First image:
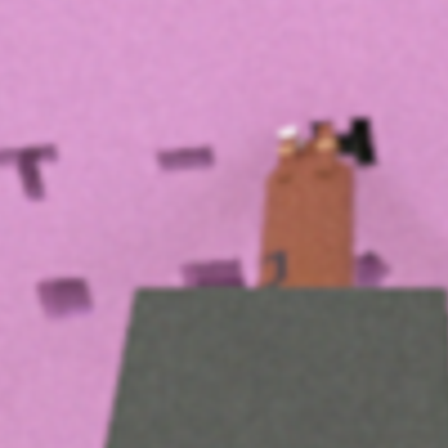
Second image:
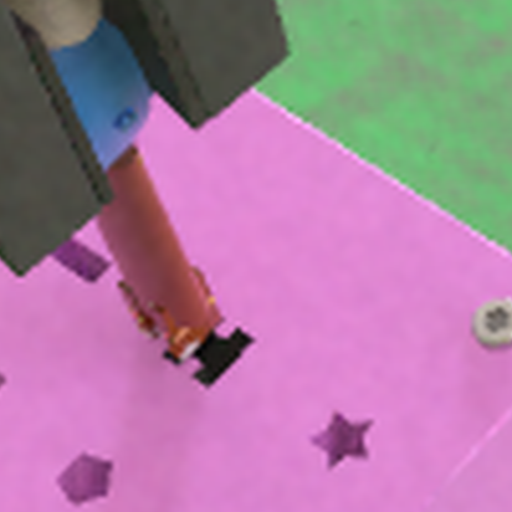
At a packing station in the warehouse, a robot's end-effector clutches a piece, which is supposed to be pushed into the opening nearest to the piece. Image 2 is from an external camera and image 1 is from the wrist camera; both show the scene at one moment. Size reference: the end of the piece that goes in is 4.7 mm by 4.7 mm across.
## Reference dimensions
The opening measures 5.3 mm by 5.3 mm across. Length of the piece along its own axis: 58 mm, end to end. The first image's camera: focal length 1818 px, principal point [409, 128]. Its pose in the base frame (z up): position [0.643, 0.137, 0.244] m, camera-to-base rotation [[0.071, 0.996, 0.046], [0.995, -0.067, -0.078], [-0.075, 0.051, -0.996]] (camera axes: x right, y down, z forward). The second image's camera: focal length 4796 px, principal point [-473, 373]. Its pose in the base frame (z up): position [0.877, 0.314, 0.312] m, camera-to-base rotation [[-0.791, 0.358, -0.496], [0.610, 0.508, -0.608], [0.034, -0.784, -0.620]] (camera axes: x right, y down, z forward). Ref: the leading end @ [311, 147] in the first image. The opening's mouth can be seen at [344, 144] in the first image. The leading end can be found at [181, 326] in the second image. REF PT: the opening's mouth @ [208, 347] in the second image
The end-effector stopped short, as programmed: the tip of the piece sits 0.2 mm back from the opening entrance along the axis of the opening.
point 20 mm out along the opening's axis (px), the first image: [333, 284]
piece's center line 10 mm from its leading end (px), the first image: [308, 213]
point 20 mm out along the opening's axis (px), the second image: [141, 213]
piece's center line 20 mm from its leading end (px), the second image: [121, 196]
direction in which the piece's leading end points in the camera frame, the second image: [0.33, 0.47, 0.82]
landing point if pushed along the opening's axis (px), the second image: [182, 327]
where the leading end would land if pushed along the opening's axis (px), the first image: [311, 145]

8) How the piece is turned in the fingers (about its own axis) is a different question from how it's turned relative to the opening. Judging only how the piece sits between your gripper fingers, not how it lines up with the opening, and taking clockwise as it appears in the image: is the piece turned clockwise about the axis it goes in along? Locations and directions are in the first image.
No

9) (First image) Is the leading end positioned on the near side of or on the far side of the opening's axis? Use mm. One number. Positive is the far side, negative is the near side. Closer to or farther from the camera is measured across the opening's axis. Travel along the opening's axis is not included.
0.5

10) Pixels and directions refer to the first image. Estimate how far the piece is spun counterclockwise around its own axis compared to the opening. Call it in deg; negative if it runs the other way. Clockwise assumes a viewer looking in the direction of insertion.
1

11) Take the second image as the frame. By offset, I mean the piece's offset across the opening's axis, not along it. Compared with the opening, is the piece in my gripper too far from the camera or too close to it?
It's too far from the camera.
